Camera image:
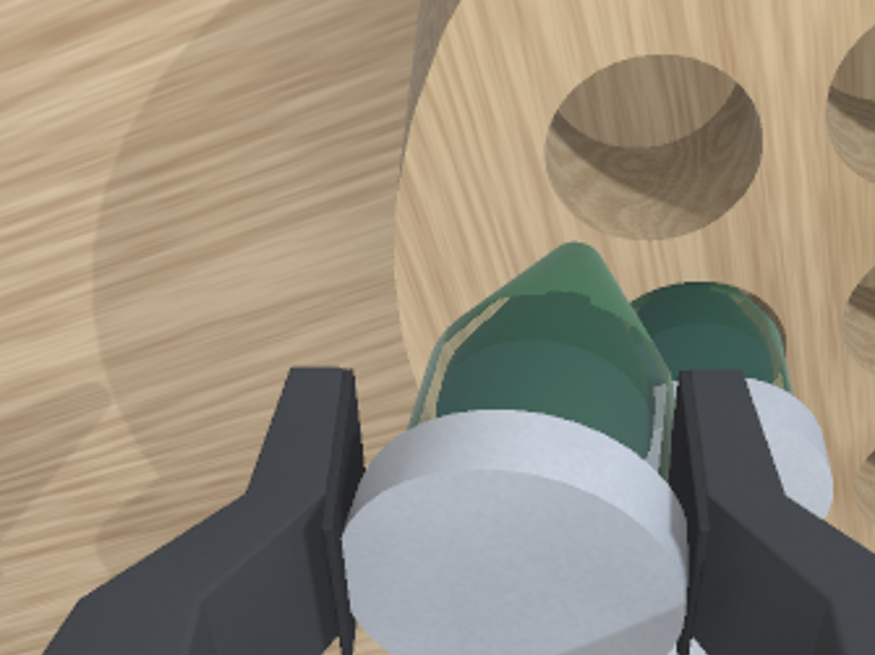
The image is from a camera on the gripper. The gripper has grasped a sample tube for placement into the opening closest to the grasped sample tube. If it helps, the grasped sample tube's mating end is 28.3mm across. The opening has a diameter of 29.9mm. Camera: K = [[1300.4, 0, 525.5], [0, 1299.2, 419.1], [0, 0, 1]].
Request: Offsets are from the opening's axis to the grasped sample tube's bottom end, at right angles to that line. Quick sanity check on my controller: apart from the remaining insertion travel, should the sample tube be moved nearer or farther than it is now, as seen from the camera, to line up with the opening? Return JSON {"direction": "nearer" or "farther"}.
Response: {"direction": "nearer"}
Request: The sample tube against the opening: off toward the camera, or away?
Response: away
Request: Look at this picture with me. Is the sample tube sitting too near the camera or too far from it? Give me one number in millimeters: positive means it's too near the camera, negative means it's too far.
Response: -2 mm
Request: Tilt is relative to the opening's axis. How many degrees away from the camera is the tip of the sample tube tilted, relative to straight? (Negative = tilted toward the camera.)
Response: 3°
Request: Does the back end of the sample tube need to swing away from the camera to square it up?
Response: Yes
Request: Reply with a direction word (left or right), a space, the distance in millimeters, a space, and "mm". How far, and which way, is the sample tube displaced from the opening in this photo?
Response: left 11 mm
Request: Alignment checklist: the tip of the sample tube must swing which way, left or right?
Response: left
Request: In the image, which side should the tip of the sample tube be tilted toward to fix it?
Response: Left
